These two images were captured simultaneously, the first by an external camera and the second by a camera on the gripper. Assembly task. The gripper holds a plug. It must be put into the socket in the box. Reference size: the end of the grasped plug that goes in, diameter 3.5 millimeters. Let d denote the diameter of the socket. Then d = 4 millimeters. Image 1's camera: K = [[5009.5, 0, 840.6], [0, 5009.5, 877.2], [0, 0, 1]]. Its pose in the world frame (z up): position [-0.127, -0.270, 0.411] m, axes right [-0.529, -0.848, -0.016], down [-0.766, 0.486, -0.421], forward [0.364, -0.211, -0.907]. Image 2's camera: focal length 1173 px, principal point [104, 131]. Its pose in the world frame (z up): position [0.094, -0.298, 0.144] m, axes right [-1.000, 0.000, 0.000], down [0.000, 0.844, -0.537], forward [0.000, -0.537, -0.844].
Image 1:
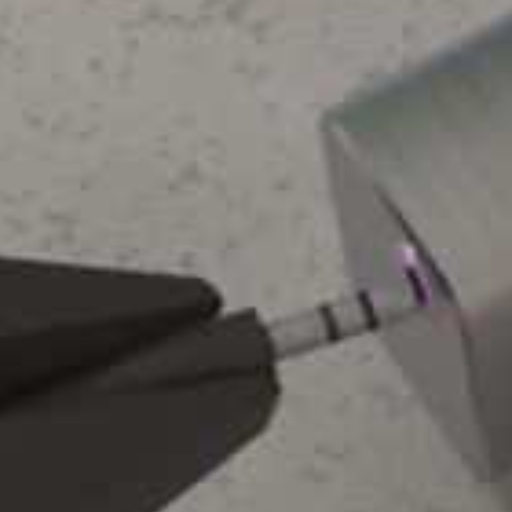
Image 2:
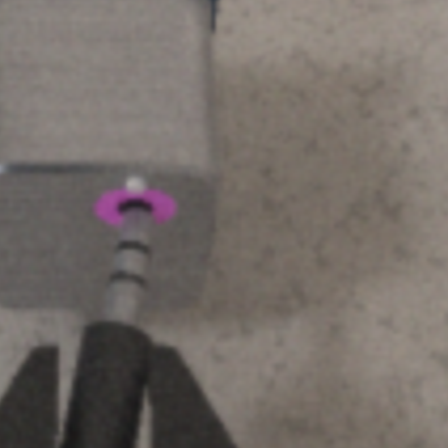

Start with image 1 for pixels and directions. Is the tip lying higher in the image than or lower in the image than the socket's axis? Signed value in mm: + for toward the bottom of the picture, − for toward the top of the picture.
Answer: +0.8

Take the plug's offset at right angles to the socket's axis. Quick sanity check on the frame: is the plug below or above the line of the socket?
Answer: Below

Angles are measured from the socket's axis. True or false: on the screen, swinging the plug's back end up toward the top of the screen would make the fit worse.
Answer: True

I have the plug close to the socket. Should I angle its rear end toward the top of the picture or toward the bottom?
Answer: Bottom

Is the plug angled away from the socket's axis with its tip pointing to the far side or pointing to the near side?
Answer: Near side

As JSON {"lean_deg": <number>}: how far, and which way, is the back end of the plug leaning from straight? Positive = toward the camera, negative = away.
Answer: {"lean_deg": -3}

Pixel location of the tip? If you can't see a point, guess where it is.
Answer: [417, 294]

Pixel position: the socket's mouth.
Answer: [417, 284]

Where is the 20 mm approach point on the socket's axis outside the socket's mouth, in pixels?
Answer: [215, 392]

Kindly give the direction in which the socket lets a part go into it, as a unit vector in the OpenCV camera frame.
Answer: [0.85, -0.49, 0.21]

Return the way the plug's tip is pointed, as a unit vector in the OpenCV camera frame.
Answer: [0.93, -0.33, 0.19]

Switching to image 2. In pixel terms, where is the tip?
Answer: [139, 214]

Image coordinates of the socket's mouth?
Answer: [135, 207]

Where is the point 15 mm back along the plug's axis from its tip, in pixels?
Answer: [115, 347]

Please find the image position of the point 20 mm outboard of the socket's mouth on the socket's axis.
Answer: [138, 396]

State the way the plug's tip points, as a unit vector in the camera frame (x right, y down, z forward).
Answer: [0.17, -0.81, 0.57]

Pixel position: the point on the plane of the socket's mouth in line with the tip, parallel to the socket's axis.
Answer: [139, 211]

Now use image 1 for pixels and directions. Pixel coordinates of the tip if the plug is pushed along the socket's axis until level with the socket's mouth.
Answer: [420, 292]

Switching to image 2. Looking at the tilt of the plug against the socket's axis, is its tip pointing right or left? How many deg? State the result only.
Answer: 10 degrees right
